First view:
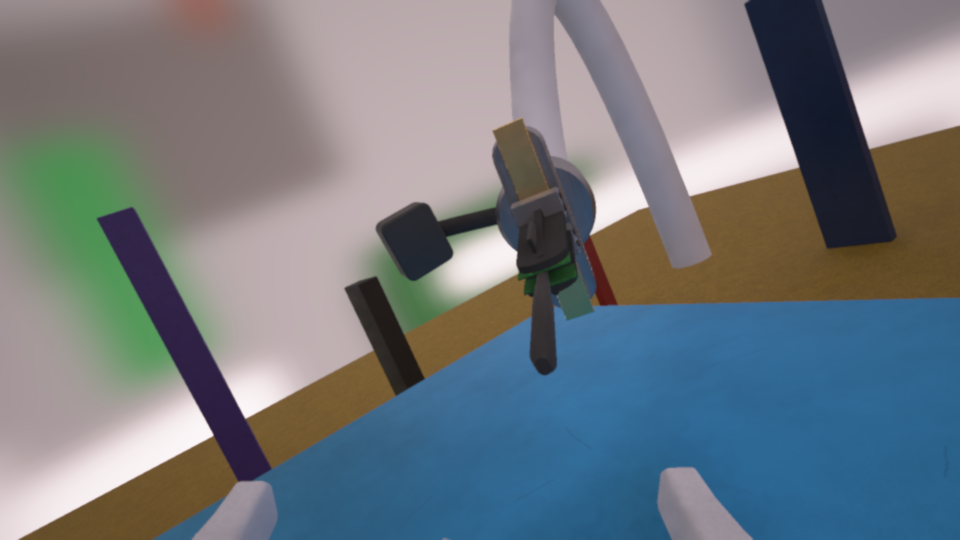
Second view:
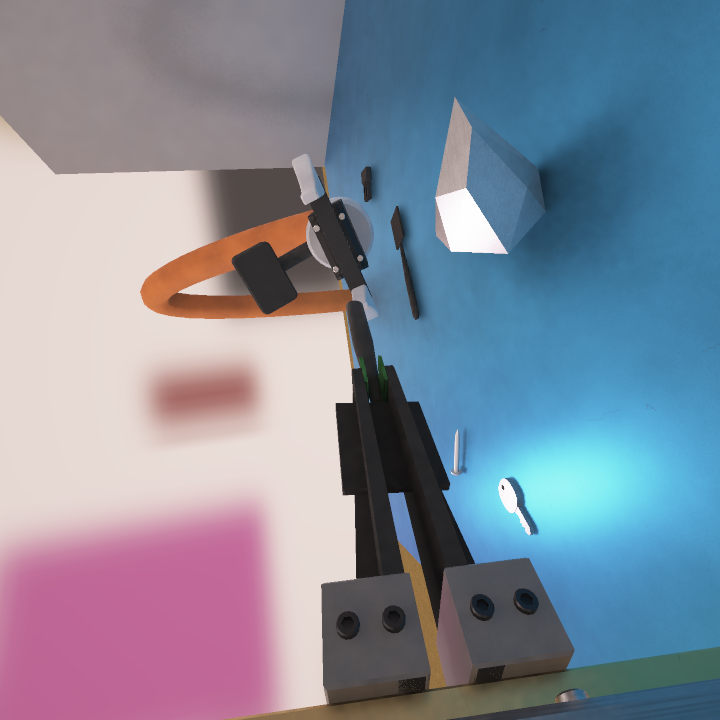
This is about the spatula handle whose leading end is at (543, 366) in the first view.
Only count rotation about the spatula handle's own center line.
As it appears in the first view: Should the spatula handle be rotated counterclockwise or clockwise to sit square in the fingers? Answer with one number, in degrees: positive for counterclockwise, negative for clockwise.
-5
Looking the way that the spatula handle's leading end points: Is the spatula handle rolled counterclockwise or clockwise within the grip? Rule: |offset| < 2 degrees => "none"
clockwise
